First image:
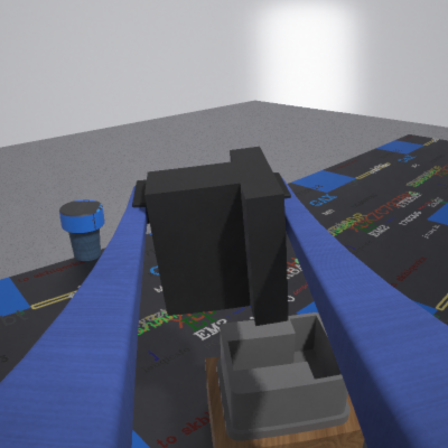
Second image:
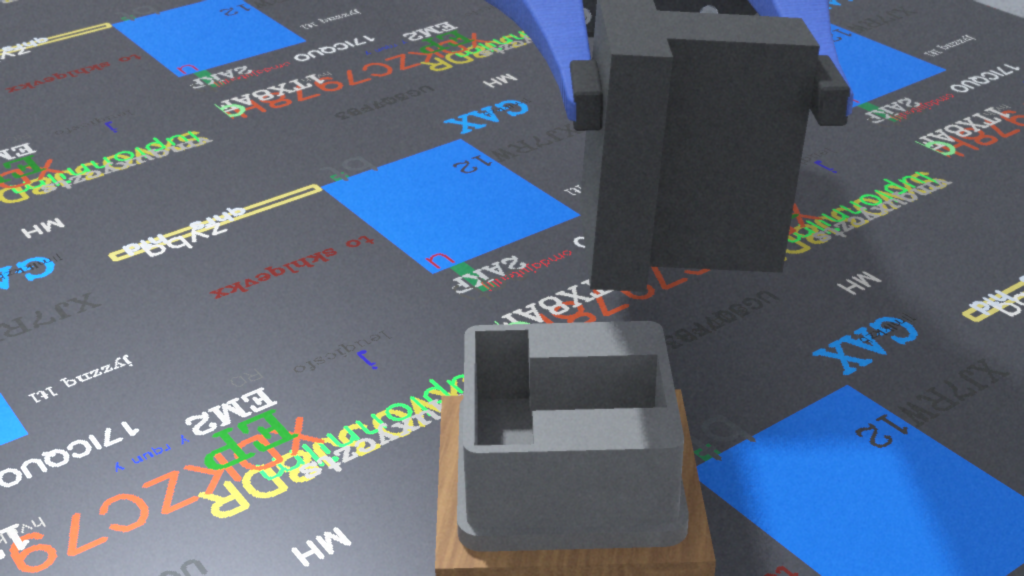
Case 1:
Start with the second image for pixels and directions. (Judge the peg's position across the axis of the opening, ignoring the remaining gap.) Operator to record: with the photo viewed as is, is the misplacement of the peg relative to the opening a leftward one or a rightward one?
Rightward

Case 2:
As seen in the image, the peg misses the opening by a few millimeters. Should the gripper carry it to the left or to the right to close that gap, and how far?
To the left, 22.1 mm

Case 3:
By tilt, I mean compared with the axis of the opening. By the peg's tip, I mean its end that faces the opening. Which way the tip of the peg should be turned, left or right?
It should be turned to the right.

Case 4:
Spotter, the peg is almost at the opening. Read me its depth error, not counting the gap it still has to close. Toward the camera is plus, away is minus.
-5.0 mm

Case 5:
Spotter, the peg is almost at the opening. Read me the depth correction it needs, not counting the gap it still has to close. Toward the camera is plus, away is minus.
+5.0 mm

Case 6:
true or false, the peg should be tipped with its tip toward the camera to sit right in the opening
false

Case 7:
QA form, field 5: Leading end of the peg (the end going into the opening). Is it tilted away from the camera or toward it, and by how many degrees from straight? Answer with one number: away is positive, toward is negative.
-6°
